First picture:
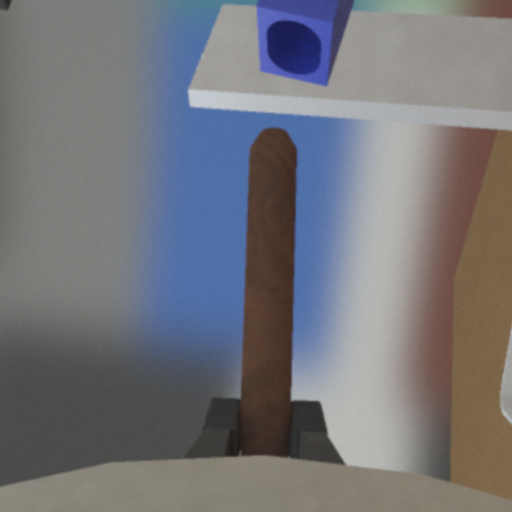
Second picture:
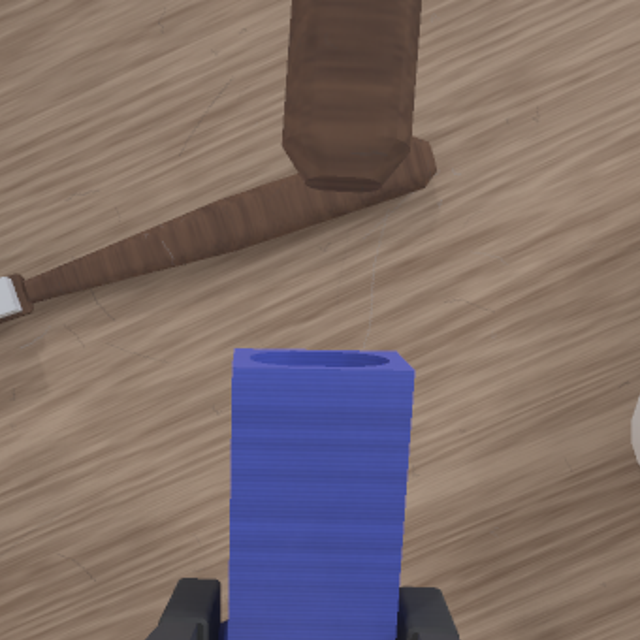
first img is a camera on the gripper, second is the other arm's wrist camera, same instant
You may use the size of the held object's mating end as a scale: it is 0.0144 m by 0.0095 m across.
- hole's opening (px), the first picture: (293, 48)
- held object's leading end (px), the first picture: (273, 138)
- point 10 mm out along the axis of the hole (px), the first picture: (279, 91)
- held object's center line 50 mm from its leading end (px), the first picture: (266, 381)
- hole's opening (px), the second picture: (319, 358)
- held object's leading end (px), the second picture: (343, 184)
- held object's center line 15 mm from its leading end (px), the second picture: (353, 47)
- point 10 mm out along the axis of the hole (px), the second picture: (322, 270)
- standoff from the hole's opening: 19.3 mm
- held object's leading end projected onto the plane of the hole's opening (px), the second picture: (335, 357)
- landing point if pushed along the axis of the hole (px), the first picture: (300, 56)
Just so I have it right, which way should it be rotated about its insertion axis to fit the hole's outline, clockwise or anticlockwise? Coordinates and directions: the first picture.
Anticlockwise
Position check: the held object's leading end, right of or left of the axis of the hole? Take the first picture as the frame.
right
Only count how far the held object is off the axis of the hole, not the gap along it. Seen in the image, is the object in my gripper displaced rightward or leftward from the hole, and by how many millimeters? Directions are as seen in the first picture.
Rightward, 1.8 mm
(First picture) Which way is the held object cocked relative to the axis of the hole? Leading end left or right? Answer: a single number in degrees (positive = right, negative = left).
-15
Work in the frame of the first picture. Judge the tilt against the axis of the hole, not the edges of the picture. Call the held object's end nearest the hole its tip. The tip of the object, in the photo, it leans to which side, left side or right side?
left
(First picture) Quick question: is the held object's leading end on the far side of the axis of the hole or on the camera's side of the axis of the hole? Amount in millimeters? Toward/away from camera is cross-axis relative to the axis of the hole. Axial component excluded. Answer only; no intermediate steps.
far side, 1.6 mm
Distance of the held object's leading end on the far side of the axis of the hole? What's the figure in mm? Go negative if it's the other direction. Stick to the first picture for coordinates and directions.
1.6
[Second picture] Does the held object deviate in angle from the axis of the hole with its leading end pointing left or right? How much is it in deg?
left, 2 degrees
